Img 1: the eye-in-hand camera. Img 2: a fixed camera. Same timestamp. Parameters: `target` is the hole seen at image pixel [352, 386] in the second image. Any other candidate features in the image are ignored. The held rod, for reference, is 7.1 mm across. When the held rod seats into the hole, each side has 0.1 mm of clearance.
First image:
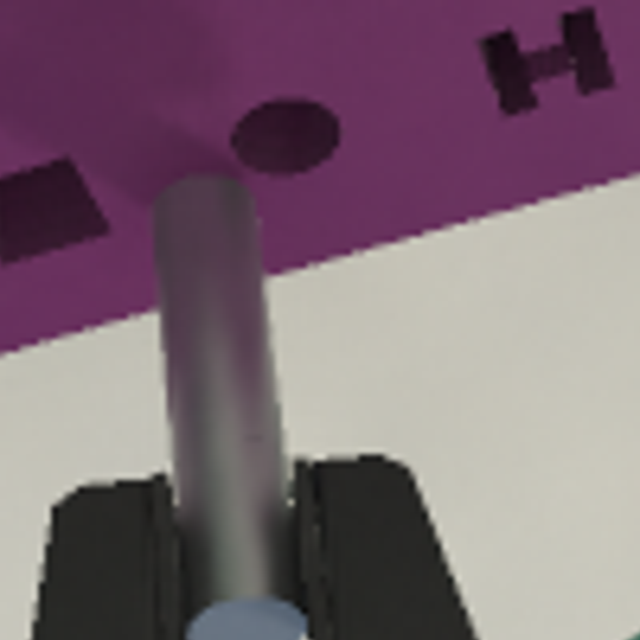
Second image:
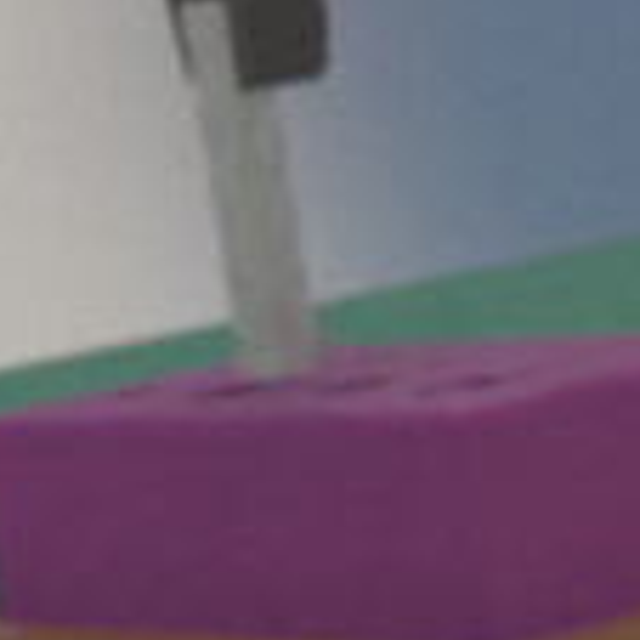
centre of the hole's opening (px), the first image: (286, 137)
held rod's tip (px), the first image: (203, 211)
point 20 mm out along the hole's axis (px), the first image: (317, 374)
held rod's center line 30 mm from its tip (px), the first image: (242, 586)
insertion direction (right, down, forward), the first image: [-0.12, -0.81, 0.57]
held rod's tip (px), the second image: (280, 372)
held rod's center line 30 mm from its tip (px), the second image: (226, 34)
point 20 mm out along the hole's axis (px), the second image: (315, 160)
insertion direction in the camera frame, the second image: [0.15, 0.99, 0.06]
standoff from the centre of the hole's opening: 1.9 mm
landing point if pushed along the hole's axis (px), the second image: (284, 393)
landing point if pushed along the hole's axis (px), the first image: (201, 190)
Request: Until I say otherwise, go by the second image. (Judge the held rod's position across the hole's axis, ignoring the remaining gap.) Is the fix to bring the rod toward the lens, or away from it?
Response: Toward the lens, 4.2 mm.
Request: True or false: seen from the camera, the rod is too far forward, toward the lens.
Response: False
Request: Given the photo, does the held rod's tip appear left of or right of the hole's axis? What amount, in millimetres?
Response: left, 6.0 mm
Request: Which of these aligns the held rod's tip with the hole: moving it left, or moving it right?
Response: right
